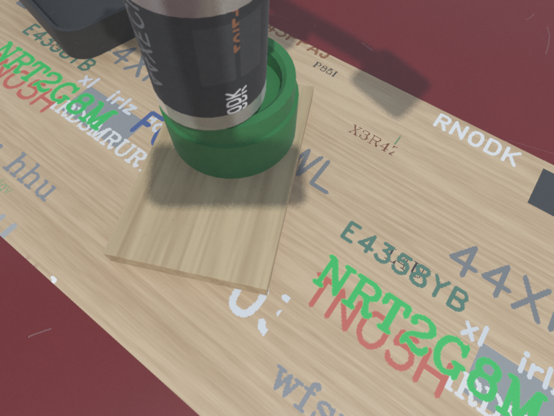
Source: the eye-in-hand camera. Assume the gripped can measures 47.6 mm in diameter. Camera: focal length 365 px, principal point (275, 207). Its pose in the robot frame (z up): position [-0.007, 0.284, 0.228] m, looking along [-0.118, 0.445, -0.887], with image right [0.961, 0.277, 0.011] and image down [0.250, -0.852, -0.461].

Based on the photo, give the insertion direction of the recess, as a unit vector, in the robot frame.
[0.00, 0.00, -1.00]
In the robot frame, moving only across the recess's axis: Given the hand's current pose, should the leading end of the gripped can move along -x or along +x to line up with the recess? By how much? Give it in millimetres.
2 mm +x
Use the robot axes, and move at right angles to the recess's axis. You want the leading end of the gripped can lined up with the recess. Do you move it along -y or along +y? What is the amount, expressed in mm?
13 mm +y
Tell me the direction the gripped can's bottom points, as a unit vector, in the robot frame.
[-0.05, 0.02, -1.00]
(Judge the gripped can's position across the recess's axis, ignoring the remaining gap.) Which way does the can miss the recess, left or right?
left
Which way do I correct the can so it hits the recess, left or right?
right
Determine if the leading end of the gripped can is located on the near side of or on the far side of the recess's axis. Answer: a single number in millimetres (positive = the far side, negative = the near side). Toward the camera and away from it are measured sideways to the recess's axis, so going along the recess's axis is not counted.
-11
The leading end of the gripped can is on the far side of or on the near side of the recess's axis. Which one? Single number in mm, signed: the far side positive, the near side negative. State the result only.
-11
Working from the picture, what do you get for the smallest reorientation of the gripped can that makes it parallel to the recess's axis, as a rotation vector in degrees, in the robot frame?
[-1, -3, 0]
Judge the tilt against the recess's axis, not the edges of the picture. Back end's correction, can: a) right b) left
b
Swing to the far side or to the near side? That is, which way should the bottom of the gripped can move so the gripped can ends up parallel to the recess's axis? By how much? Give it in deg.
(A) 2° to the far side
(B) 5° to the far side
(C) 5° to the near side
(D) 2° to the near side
D
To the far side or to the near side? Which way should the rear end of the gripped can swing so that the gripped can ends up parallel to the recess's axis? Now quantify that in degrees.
2° to the far side
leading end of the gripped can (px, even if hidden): (211, 89)
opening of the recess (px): (226, 74)
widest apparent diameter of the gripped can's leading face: 99 px
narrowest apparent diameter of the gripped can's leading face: 75 px
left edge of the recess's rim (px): (170, 81)
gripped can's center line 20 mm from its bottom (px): (206, 52)
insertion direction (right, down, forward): [-0.01, 0.46, 0.89]
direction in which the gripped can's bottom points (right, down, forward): [-0.05, 0.43, 0.90]
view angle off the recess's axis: 48°
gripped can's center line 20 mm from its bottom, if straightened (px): (204, 51)
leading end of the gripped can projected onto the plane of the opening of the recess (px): (212, 93)
